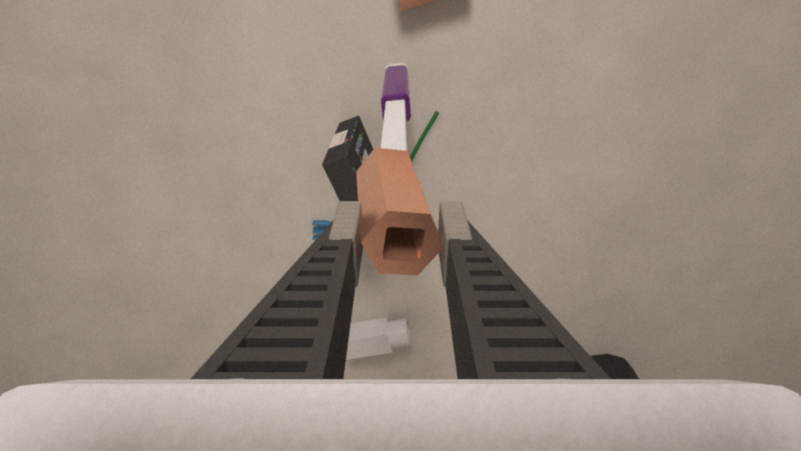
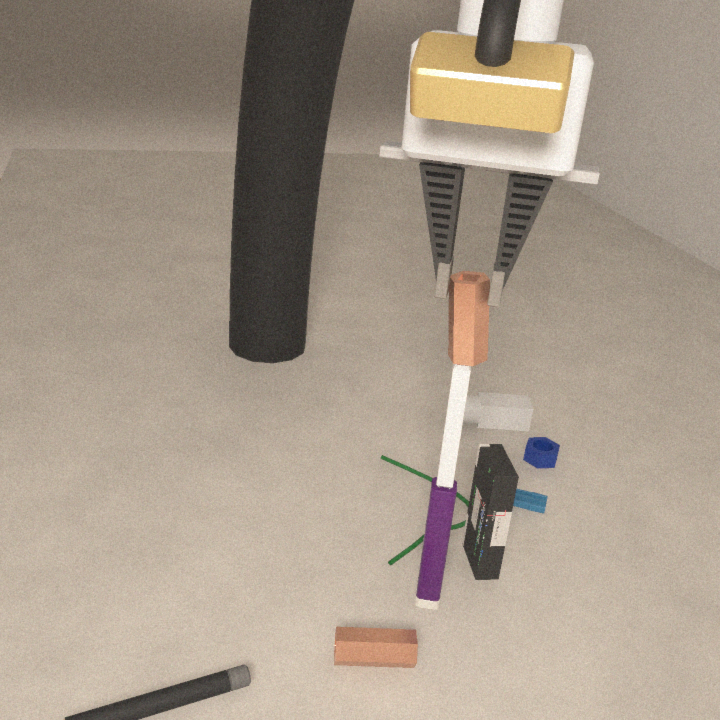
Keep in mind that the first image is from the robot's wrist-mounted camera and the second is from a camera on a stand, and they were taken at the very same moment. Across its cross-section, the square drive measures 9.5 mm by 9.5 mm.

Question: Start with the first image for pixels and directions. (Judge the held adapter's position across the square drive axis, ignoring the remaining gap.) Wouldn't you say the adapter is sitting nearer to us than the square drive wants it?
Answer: No
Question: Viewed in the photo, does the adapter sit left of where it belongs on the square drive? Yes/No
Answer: Yes
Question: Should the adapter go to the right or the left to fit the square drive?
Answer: It should go to the right.
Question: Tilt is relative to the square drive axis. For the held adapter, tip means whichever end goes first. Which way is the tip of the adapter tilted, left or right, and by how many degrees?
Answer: Left, 7 degrees
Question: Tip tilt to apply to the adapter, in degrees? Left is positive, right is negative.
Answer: -7°
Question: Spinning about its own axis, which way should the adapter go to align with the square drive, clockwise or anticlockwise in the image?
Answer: It should go anticlockwise.
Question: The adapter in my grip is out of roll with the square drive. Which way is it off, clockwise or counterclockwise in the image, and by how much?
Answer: Clockwise, by 14°.
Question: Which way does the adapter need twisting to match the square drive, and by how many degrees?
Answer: Counterclockwise, 14°
